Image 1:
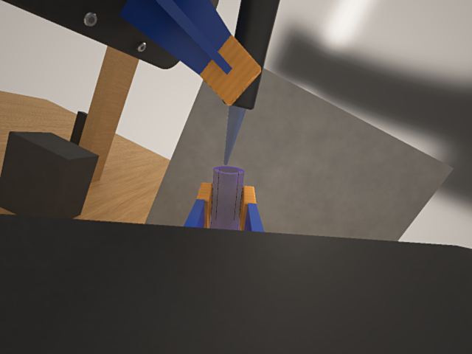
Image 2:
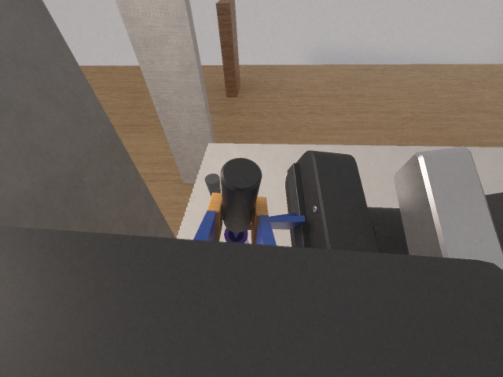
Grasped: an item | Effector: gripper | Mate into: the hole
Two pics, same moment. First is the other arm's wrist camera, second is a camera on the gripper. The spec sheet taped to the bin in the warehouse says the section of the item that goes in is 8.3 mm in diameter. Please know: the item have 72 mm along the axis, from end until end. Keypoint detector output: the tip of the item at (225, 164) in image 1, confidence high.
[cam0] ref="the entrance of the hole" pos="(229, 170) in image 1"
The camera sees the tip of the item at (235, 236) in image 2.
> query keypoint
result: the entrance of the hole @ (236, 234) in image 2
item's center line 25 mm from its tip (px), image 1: (236, 114)
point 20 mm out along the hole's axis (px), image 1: (232, 130)
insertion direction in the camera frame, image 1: [-0.09, 0.95, 0.31]
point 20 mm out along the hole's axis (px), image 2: (235, 227)
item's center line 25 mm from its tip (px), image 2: (237, 222)
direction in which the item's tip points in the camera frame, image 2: [-0.10, 0.48, 0.87]
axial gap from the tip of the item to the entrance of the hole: 3 mm
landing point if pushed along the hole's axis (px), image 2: (236, 237)
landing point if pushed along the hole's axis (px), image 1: (224, 169)

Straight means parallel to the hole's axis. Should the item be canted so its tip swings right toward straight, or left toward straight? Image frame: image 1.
Right

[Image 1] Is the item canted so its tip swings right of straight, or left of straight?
Left

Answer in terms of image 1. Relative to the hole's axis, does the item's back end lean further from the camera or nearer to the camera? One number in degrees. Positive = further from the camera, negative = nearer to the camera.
-3

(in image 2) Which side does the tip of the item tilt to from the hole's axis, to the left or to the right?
left

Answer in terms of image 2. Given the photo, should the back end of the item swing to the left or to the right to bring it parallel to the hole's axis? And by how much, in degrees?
left, 3 degrees
